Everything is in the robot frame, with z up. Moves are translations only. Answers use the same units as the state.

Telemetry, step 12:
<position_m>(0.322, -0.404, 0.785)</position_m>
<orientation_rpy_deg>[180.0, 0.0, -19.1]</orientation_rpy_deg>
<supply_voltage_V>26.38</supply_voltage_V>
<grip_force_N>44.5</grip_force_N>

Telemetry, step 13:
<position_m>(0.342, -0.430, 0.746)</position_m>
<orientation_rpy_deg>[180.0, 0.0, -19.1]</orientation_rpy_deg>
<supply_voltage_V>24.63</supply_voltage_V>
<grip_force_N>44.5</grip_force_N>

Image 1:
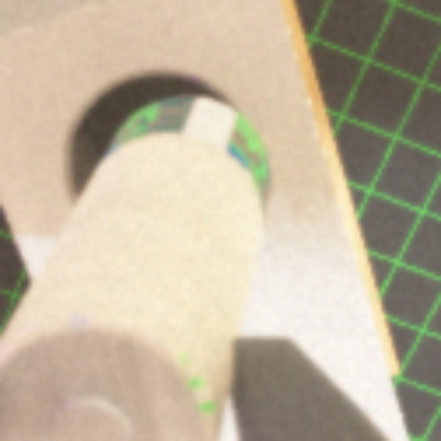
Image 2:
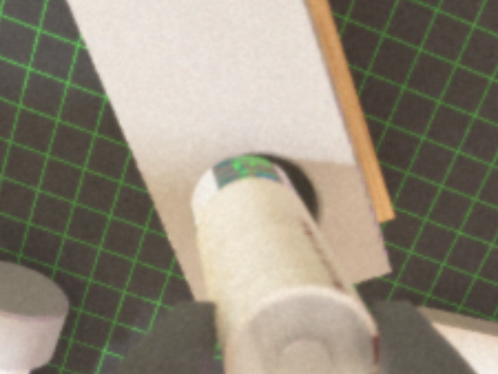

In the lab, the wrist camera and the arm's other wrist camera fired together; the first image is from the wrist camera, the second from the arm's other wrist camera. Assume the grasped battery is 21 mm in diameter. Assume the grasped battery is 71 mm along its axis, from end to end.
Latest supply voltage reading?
24.63 V
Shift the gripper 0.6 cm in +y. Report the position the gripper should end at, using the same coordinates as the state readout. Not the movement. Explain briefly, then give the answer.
Now at (0.342, -0.430, 0.746)
Move by (0.000, 0.006, 0.000)
x: 0.342 + 0.000 = 0.342
y: -0.430 + 0.006 = -0.424
z: 0.746 + 0.000 = 0.746
Final answer: (0.342, -0.424, 0.746)
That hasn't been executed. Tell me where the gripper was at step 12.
(0.322, -0.404, 0.785)
